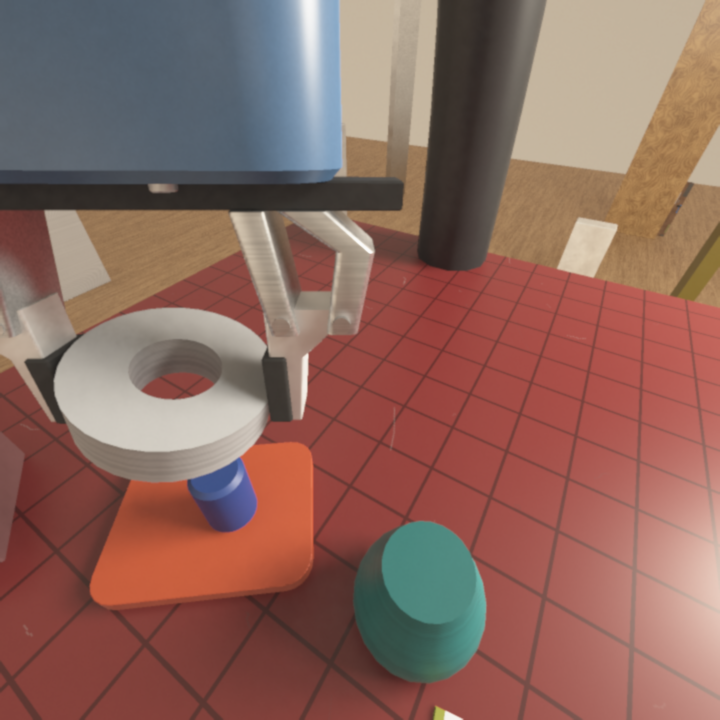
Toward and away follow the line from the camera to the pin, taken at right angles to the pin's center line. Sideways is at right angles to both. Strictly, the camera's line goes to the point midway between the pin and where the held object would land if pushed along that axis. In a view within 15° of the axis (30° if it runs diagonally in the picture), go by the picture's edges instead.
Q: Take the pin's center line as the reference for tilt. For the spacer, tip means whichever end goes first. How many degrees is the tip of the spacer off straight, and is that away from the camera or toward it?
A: 10°, away from the camera
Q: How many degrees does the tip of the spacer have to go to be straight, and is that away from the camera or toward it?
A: 10°, toward the camera
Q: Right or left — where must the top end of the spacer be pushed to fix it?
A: It must be pushed to the left.
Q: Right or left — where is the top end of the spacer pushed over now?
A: It is pushed over to the right.
